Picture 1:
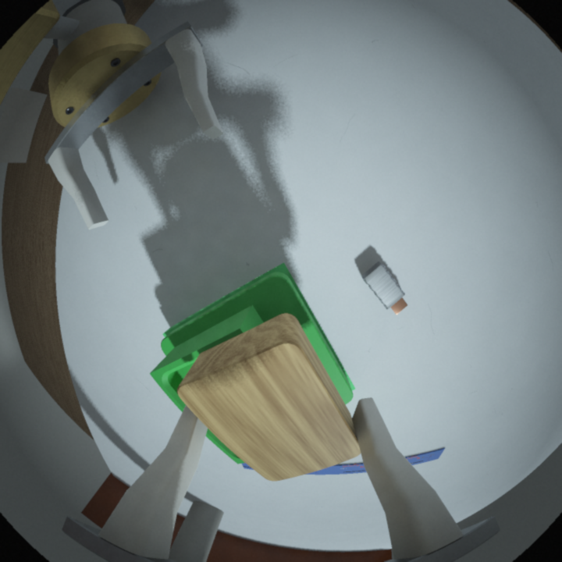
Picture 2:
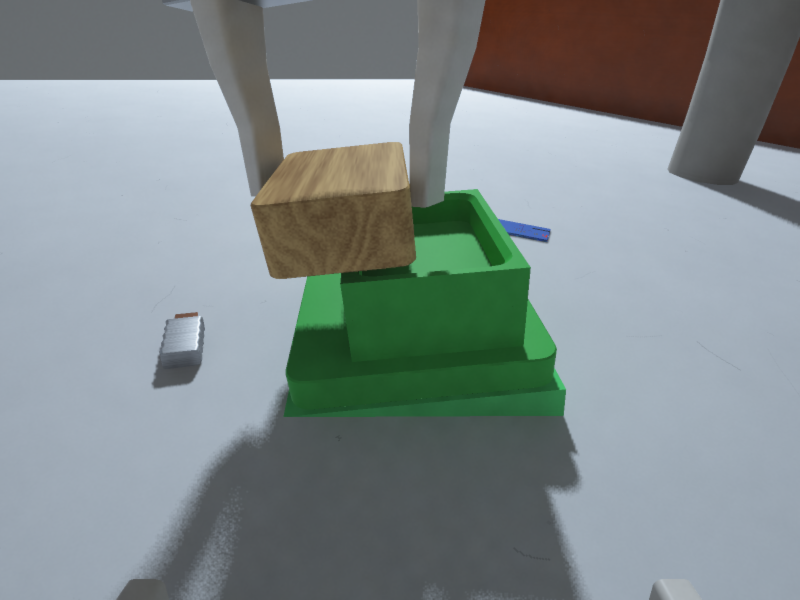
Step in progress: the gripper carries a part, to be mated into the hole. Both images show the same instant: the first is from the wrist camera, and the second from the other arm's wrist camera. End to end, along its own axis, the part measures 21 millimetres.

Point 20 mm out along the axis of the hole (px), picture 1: (227, 449)
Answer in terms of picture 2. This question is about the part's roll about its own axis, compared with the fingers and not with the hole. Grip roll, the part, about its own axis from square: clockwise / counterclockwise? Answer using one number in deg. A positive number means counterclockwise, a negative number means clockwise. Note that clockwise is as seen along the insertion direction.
28.5
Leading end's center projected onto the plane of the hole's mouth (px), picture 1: (279, 391)
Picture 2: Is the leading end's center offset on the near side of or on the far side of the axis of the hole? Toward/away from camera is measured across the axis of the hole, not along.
Near side
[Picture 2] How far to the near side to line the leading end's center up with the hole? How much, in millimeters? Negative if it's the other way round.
-4.8
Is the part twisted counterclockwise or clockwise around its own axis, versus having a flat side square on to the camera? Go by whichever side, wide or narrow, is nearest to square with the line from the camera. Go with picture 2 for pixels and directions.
Clockwise
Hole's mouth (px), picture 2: (422, 226)
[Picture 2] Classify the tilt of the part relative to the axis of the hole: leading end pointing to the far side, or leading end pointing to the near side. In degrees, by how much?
0.7° to the near side
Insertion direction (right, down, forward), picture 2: [0.06, 0.85, 0.52]
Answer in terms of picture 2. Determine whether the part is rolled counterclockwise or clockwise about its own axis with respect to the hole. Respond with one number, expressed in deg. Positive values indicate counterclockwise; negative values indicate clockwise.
-1.7
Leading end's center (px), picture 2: (348, 232)
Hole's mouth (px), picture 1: (237, 415)
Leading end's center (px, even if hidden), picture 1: (279, 394)
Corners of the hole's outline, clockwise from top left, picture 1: (161, 378), (236, 343), (312, 439), (239, 458)
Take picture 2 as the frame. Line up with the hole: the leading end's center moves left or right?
Right
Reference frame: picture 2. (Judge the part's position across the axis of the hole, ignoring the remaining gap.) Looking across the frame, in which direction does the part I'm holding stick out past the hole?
To the left.
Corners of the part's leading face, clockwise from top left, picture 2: (301, 208), (406, 197), (415, 265), (269, 280)
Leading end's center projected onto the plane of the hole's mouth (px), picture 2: (349, 238)
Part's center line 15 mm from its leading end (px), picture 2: (341, 187)
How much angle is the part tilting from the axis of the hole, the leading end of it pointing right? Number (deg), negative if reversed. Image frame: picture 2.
2.1
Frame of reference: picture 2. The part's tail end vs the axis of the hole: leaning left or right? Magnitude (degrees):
2.1° left
